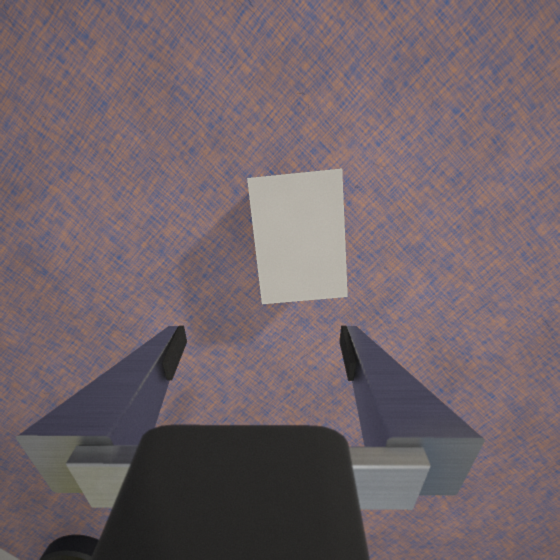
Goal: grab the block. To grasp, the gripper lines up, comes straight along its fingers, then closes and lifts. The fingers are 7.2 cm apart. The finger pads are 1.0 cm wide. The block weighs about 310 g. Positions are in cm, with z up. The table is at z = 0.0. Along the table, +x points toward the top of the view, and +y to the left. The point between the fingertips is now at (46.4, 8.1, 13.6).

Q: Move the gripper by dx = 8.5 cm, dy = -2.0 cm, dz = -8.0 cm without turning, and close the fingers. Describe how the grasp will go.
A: It's held firmly, and lifts cleanly.
